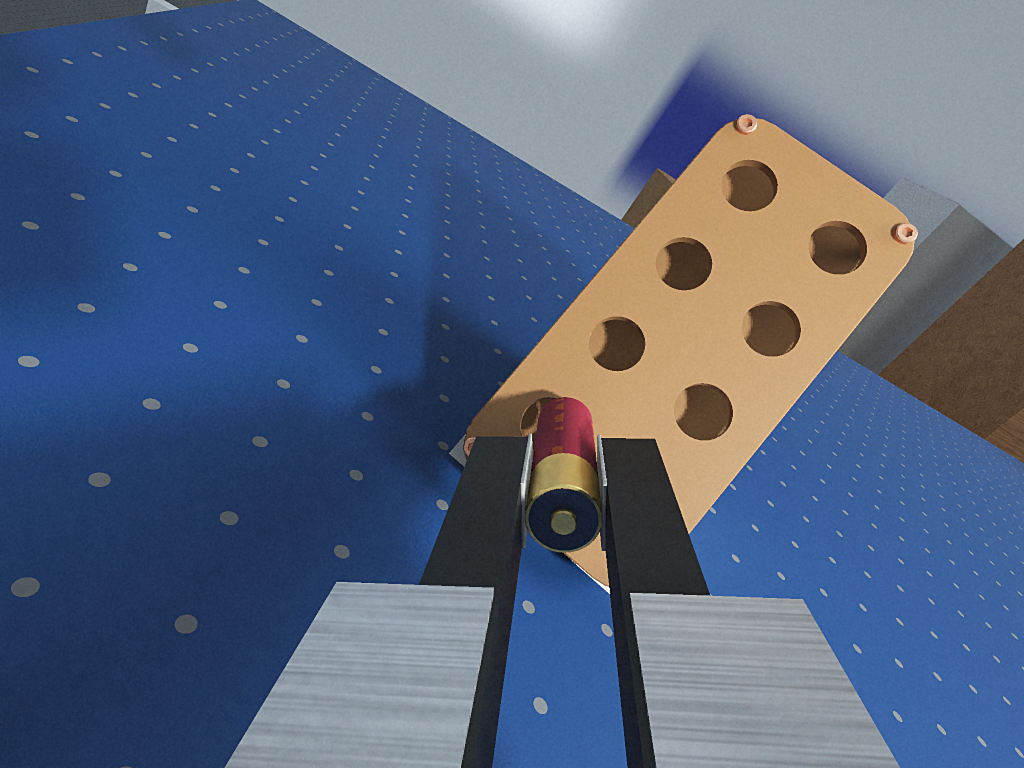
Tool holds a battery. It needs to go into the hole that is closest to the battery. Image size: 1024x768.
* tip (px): (565, 422)
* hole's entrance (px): (548, 425)
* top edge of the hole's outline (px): (548, 397)
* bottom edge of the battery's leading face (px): (565, 447)
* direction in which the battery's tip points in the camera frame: [0.09, -0.30, 0.95]
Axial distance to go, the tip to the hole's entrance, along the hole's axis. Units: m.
Hard to tell when looking along the axis: about 0.0030 to 0.0200 m. A look from the side would help.
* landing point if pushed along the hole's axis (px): (565, 424)
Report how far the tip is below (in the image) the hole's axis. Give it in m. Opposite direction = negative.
-0.0003
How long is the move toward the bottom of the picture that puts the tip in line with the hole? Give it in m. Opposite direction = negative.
0.0003
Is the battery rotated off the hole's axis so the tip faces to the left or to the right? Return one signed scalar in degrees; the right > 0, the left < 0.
1
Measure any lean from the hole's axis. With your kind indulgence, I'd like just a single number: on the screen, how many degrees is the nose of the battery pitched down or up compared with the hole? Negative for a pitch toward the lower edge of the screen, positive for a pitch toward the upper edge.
+26°
